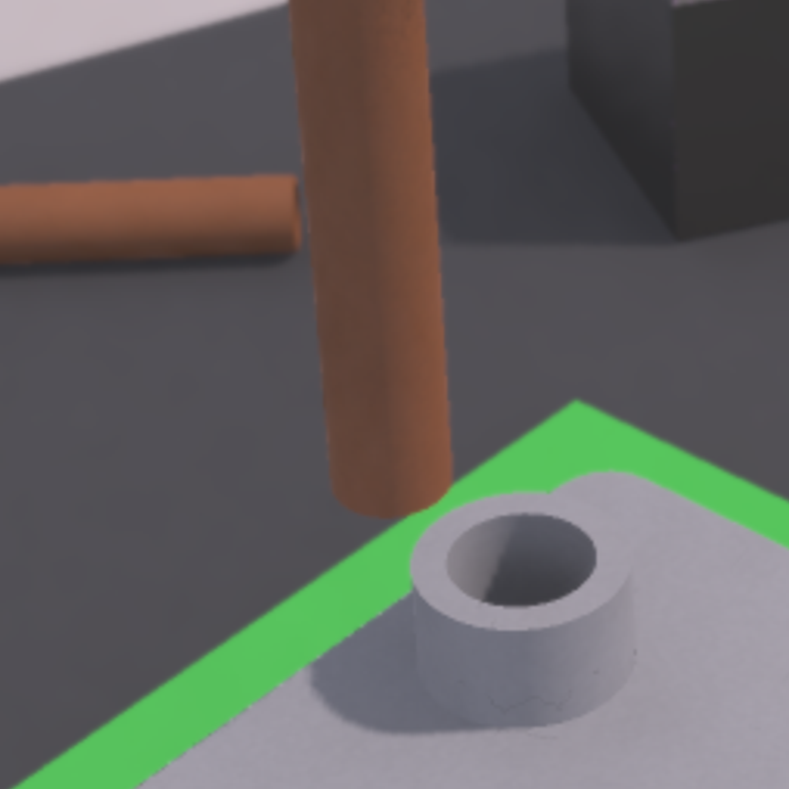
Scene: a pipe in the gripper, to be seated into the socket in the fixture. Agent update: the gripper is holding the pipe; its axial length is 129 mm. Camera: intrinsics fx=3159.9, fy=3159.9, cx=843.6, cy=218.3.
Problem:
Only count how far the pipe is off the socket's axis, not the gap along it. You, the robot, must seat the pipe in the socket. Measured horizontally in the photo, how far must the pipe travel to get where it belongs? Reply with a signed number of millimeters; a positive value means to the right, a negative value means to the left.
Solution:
+9.4 mm
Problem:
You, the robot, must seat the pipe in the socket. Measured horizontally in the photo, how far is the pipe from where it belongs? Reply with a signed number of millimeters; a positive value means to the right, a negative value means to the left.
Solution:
-9.4 mm
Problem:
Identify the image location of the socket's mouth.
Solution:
[521, 559]
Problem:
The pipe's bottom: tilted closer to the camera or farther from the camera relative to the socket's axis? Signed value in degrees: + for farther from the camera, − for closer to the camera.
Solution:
2
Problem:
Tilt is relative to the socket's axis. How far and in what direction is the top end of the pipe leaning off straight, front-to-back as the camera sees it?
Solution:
2° toward the camera
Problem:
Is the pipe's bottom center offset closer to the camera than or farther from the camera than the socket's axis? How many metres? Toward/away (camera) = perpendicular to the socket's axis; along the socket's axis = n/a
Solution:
0.0025 m closer
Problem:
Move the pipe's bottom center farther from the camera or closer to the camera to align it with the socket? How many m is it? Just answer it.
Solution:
0.0025 m farther
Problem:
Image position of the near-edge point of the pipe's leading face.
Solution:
[393, 517]
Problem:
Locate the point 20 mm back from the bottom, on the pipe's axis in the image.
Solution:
[375, 260]
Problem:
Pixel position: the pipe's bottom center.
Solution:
[391, 479]
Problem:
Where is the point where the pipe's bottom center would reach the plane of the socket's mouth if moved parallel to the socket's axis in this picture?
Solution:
[400, 589]
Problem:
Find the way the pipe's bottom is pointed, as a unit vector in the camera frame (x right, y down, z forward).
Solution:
[-0.02, 0.83, 0.56]
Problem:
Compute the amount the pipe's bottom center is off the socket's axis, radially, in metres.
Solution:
0.0097
